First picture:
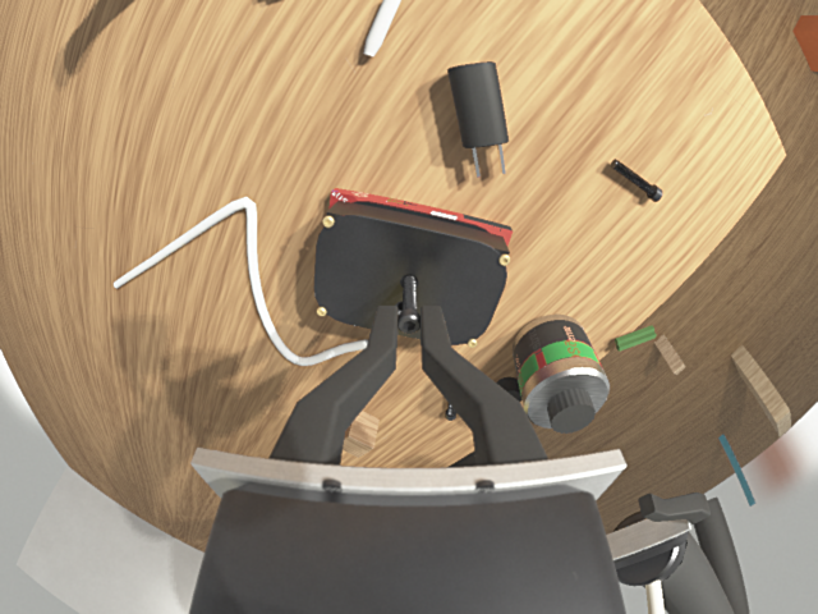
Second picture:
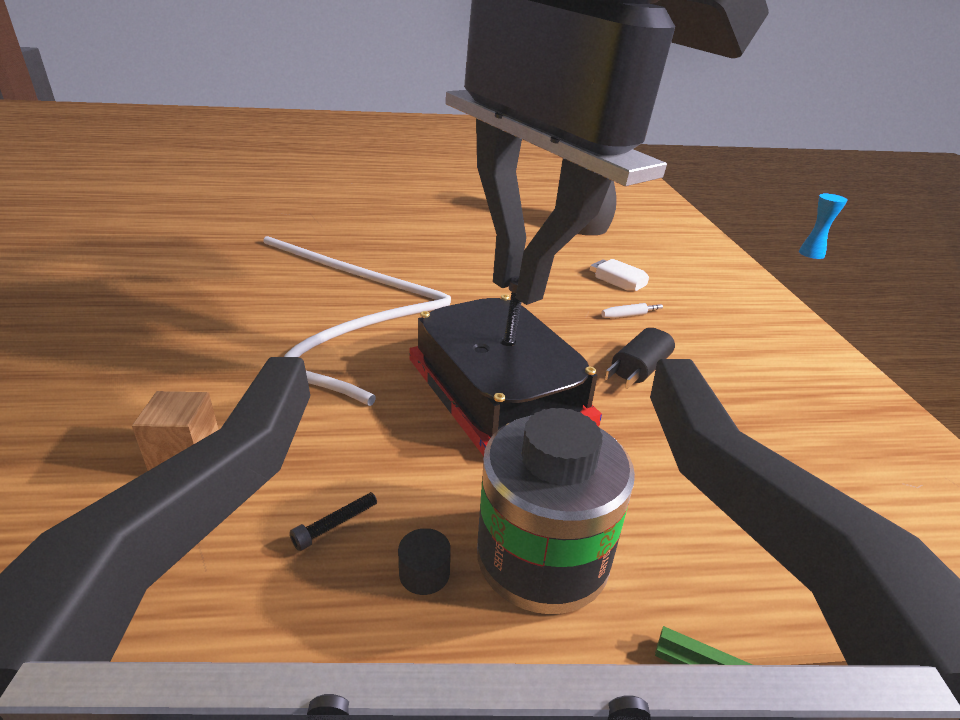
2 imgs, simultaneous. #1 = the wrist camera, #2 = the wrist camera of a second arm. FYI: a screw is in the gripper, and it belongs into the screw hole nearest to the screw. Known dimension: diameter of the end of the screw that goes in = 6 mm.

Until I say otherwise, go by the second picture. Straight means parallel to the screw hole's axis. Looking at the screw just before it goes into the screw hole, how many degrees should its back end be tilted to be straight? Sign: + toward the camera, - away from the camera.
-3.0°

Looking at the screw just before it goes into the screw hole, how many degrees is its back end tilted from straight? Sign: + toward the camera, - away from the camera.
+3.0°

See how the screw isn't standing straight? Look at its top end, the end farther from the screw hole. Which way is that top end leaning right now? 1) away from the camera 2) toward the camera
2

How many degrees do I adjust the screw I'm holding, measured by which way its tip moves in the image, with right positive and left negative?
3.6°

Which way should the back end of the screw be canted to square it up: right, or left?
It should be canted left.

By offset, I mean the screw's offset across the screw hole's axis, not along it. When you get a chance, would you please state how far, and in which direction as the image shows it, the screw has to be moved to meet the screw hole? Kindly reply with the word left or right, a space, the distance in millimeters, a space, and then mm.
left 0.8 mm

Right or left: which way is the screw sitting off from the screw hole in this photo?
right
